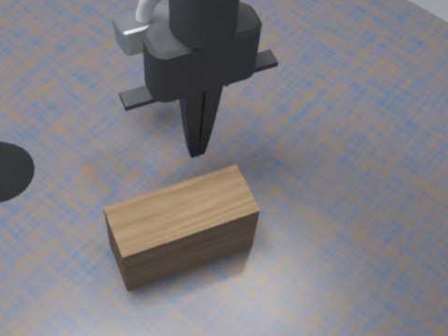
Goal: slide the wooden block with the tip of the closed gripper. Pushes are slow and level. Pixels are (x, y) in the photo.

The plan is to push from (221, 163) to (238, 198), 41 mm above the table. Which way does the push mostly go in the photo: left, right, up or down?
down

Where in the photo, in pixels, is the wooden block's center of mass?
(181, 228)

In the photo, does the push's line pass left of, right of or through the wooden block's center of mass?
Right of it

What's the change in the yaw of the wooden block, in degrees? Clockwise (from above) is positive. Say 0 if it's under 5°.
15
